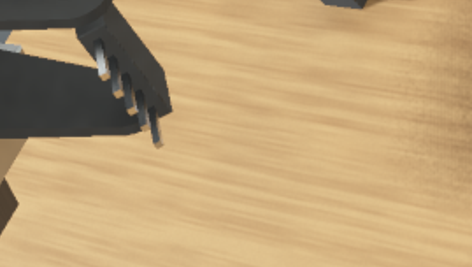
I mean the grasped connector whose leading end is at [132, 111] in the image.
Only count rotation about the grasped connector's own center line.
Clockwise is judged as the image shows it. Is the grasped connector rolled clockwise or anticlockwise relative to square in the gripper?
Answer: Anticlockwise

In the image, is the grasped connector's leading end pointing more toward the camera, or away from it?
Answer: Toward

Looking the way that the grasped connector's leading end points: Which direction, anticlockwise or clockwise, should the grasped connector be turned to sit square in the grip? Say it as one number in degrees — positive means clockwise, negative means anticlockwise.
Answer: -10
